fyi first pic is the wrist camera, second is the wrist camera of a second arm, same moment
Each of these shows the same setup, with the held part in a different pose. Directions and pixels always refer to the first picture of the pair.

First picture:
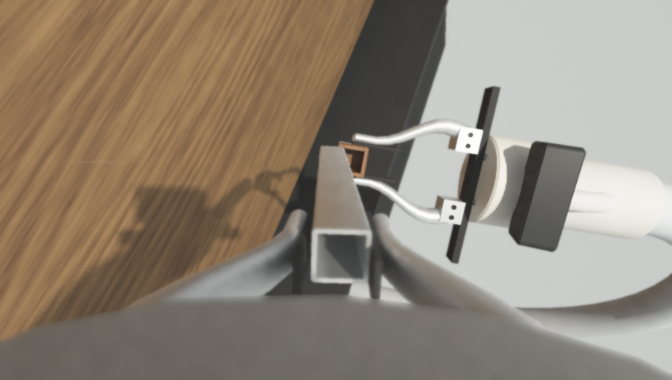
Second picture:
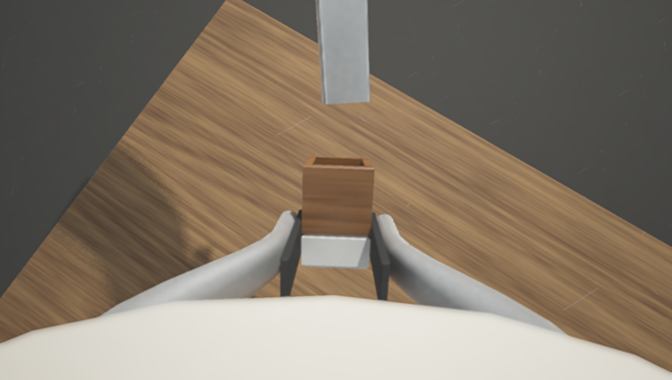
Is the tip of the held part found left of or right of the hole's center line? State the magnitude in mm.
left, 13.2 mm
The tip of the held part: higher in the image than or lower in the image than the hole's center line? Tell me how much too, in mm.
higher, 3.5 mm
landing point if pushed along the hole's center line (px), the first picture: [332, 155]

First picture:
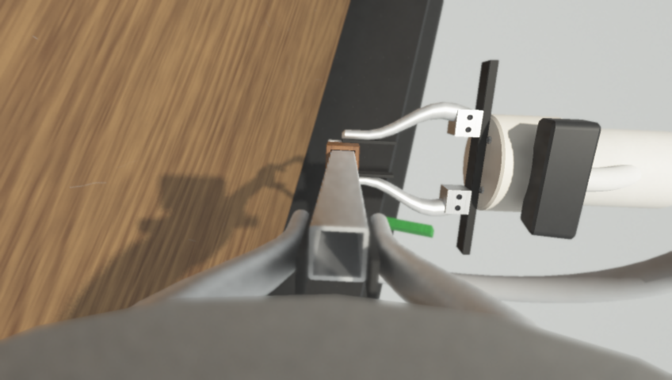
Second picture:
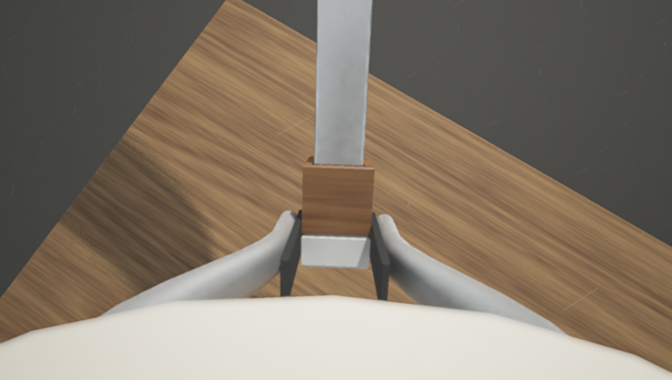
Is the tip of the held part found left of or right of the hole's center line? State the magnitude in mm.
0.0 mm
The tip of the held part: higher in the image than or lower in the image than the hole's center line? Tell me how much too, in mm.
0.0 mm
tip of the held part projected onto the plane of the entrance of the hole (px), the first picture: [342, 162]
